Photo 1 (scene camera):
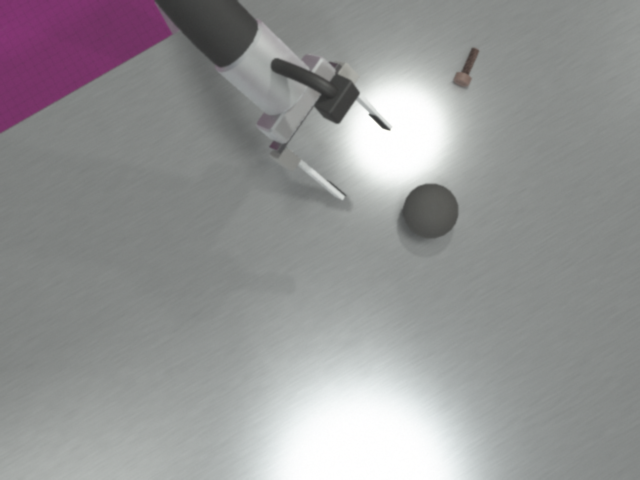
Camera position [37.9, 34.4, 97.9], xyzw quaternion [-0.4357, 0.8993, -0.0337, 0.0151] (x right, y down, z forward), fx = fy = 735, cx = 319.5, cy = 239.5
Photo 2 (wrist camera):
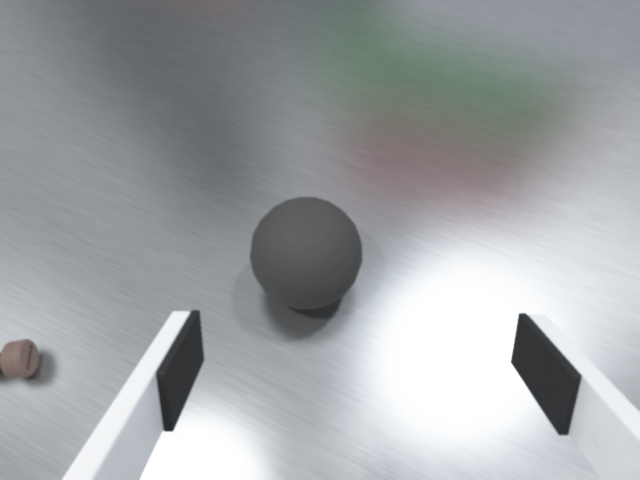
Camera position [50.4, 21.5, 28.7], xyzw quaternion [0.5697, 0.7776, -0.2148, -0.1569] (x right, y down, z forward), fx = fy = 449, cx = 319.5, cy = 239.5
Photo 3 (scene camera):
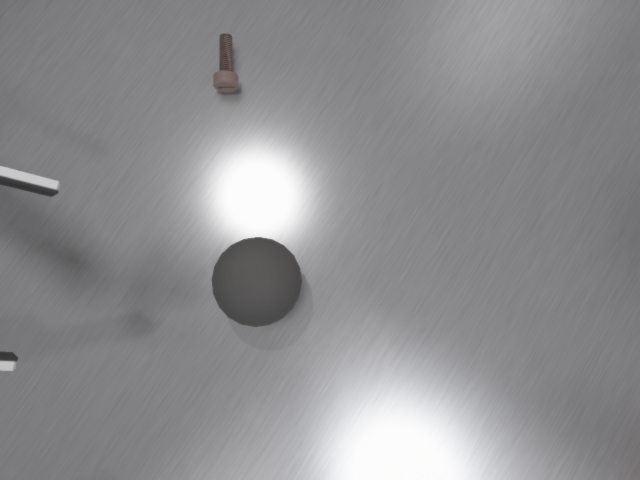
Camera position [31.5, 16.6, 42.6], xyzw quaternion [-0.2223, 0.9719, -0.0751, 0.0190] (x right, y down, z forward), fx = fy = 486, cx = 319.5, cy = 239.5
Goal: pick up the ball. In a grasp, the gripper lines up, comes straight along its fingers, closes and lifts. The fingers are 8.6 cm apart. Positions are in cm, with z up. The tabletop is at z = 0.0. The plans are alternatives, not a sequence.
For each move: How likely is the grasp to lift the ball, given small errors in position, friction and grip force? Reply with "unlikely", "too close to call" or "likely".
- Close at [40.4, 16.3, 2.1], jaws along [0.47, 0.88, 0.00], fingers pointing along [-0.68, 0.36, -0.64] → unlikely
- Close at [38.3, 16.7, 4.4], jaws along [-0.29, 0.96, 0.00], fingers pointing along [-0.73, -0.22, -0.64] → likely
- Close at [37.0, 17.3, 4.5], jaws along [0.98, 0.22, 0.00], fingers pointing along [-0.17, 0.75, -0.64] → likely
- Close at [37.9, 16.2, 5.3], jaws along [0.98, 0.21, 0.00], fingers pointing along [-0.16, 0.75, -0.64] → too close to call
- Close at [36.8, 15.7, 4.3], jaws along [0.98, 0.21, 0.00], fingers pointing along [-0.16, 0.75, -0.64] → likely
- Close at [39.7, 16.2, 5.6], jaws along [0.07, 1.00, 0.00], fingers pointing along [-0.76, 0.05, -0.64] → unlikely
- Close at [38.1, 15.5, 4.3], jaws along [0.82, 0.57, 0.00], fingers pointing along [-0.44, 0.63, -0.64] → likely
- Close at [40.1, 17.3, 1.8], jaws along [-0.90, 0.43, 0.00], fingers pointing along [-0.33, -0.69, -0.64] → unlikely
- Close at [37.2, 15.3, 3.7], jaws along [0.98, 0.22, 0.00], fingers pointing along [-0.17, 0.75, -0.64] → likely
